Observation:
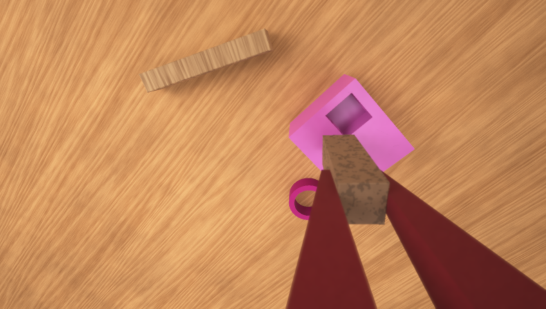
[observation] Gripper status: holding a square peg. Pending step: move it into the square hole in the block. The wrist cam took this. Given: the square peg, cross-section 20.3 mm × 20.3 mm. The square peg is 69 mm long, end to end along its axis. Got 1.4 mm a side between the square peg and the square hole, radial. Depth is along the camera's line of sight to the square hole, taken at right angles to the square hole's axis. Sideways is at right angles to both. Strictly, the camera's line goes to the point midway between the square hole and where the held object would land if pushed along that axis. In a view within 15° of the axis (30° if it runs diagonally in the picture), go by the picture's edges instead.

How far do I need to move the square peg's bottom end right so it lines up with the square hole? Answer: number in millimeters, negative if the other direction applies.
17.6
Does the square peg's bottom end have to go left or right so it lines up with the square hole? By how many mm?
17.6 mm right
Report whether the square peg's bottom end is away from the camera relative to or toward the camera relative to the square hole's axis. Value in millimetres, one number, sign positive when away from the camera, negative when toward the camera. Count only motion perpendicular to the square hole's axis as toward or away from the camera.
10.6
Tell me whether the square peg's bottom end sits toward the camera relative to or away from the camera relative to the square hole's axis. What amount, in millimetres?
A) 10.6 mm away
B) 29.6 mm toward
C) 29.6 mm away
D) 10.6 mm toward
A
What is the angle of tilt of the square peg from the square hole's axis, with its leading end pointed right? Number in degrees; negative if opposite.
0
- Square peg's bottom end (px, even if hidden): (337, 149)
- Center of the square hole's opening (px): (348, 116)
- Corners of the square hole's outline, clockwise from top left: (325, 115), (351, 92), (372, 117), (346, 138)
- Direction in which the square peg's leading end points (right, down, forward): [0.08, -0.36, 0.93]
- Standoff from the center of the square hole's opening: 16.8 mm
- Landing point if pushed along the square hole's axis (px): (334, 141)
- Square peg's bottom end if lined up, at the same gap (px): (353, 122)
